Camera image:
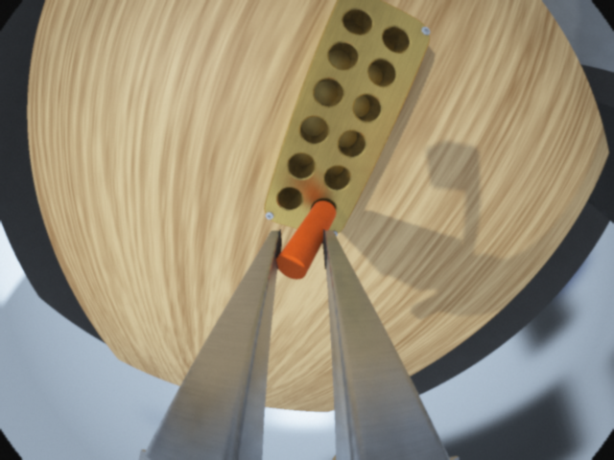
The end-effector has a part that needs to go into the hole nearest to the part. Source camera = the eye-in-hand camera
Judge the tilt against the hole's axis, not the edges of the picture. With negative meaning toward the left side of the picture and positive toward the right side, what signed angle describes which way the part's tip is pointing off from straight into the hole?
+21°
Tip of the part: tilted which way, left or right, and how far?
21° to the right
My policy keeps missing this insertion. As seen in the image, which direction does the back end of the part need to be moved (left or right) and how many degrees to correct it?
Right, 21 degrees
